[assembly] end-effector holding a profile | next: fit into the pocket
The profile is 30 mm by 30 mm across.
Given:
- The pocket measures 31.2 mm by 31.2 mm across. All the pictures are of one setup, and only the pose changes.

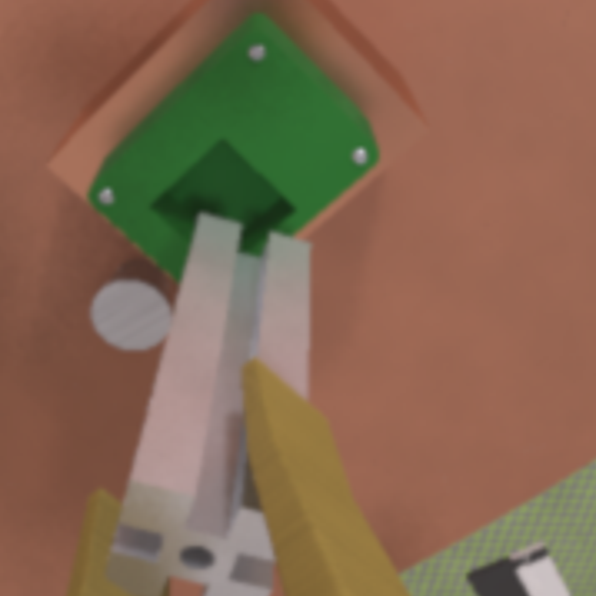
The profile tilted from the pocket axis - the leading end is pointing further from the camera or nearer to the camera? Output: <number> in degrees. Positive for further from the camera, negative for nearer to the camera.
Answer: -2
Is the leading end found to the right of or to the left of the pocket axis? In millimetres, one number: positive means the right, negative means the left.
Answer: 7.1
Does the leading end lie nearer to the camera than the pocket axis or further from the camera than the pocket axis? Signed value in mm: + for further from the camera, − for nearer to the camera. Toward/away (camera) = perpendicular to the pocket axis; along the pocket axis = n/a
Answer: 6.9
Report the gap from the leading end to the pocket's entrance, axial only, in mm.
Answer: 27.8 mm

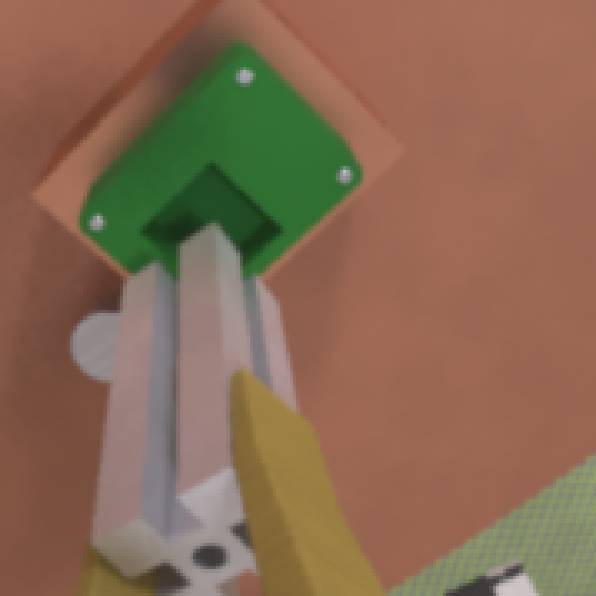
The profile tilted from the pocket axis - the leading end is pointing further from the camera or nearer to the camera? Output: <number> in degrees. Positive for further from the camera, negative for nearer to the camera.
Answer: -2
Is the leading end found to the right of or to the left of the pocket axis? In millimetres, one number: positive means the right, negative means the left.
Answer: -3.1
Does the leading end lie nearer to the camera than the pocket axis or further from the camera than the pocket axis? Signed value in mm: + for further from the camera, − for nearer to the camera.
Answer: 6.0
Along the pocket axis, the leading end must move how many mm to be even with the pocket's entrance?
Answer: Unclear at this size: probably 15 to 43 mm. A closer look would settle it.

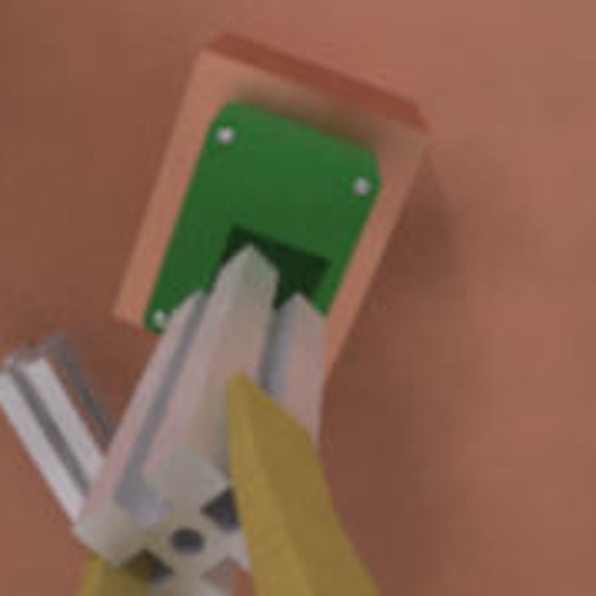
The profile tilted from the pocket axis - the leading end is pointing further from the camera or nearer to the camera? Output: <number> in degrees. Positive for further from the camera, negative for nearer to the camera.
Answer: 0
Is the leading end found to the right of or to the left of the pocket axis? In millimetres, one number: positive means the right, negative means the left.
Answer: -2.2
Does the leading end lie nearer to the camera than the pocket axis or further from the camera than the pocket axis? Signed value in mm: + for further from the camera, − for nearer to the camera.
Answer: -1.3
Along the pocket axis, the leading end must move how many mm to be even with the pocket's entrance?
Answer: Unclear at this size: probably 11 to 40 mm. A closer look would settle it.

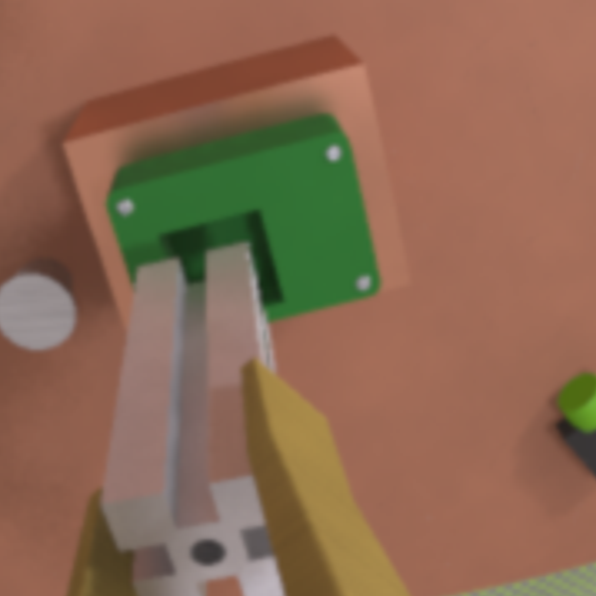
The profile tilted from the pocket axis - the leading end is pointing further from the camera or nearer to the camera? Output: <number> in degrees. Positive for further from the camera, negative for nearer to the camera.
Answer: 0
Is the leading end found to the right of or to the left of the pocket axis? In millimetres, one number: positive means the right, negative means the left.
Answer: -4.9
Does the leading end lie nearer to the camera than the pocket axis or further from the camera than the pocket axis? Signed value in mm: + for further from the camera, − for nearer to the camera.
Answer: 0.0
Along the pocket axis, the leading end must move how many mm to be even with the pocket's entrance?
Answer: Unclear at this size: probably 8 to 36 mm. A closer look would settle it.
